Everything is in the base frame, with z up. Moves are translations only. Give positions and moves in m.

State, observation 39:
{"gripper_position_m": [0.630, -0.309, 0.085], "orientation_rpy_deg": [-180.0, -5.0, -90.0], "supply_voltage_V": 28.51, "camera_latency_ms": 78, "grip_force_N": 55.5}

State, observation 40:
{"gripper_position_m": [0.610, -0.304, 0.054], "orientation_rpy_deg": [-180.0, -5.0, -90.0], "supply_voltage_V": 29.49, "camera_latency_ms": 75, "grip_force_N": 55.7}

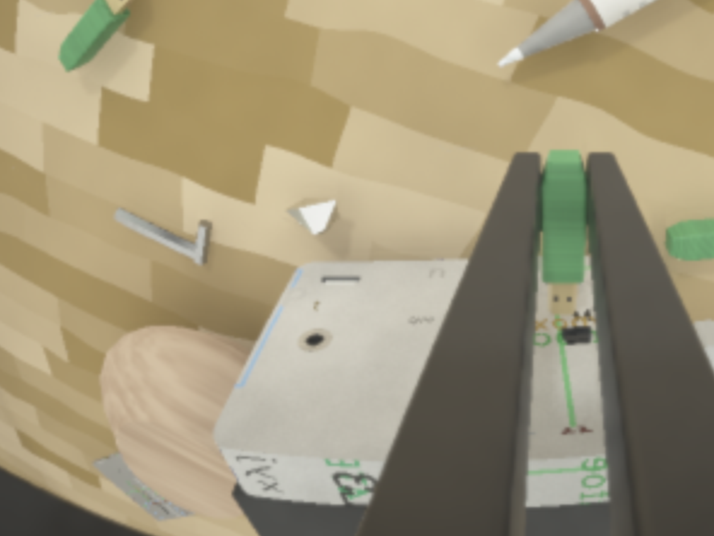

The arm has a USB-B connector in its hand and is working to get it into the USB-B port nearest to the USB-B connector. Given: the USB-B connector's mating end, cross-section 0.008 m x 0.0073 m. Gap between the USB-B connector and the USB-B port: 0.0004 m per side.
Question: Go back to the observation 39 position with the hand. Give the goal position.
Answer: [0.630, -0.309, 0.085]
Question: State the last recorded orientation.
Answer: [-180.0, -5.0, -90.0]
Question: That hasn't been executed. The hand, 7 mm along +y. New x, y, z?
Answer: [0.610, -0.297, 0.054]
